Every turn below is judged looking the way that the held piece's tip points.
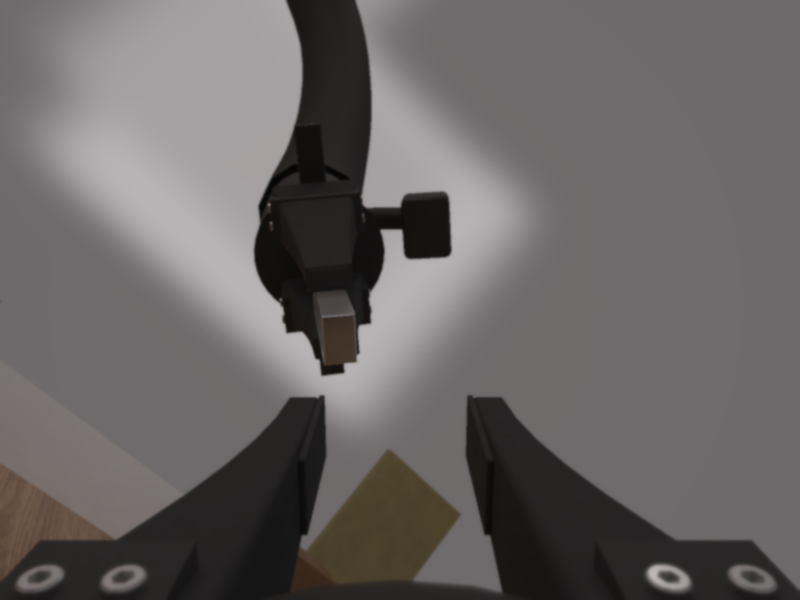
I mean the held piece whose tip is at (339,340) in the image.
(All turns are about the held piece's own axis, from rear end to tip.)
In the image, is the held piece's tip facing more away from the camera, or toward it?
Toward
